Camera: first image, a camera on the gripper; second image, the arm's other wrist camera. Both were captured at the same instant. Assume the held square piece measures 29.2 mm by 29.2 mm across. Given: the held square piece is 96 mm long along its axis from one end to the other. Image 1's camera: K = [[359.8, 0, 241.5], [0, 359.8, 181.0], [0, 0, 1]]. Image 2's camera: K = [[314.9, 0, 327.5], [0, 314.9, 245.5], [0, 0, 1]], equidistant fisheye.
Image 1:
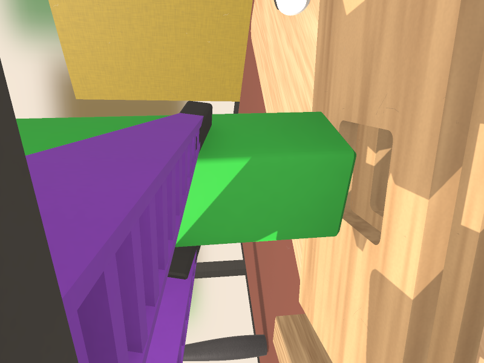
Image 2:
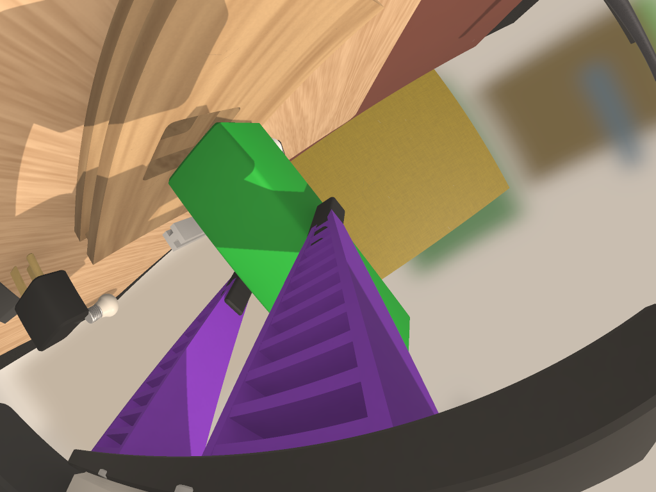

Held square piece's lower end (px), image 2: (213, 148)

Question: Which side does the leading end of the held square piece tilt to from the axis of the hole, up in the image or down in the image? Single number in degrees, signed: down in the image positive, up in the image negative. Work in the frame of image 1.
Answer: -1
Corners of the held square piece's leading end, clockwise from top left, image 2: (215, 122), (255, 122), (212, 168), (168, 179)
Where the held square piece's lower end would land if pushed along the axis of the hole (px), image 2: (206, 138)
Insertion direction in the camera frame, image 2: [-0.57, -0.81, -0.12]
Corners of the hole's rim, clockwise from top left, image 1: (339, 119), (394, 131), (379, 248), (331, 209)
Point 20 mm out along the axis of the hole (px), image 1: (291, 179)
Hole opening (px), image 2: (190, 143)
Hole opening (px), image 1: (357, 177)
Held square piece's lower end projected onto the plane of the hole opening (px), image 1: (346, 171)

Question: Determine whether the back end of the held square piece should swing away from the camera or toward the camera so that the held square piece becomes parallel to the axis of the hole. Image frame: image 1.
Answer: Toward

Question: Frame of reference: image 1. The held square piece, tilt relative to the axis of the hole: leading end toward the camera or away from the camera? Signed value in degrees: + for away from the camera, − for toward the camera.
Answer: -3

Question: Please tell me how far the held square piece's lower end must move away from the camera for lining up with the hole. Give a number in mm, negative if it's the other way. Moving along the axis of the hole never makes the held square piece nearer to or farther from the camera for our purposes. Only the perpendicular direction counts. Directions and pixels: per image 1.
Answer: -7.2

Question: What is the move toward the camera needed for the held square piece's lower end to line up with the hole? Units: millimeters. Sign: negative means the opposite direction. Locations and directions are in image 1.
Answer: 7.2
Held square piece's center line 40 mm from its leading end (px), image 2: (282, 238)
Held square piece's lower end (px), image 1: (331, 171)
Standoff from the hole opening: 5.0 mm

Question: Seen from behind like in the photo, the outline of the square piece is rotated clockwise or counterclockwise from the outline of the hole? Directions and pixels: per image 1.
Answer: clockwise

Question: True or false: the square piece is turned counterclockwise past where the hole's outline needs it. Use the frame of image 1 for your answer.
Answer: False
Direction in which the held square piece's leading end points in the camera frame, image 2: [-0.61, -0.78, -0.13]

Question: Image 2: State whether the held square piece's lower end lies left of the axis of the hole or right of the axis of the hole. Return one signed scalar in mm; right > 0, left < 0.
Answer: 5.6
